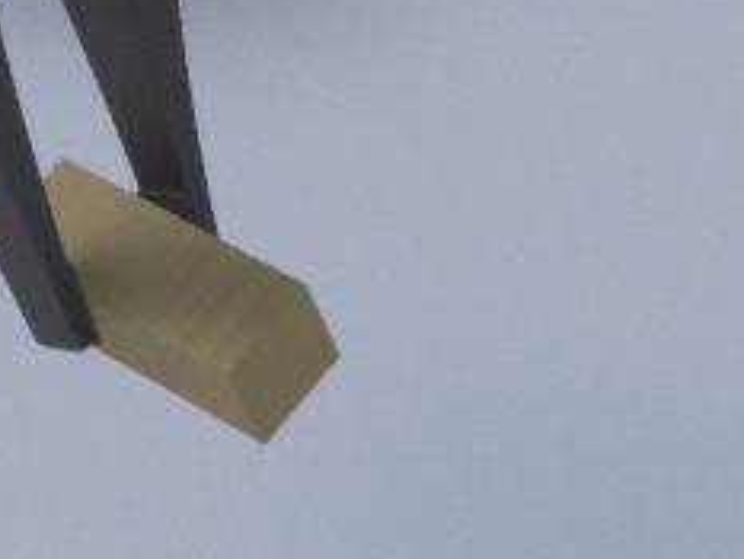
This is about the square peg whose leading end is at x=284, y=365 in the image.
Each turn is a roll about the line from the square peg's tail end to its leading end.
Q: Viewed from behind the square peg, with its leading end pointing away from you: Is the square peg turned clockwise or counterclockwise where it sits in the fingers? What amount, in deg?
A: Clockwise, 21 deg

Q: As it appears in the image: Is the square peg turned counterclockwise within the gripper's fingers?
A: Yes
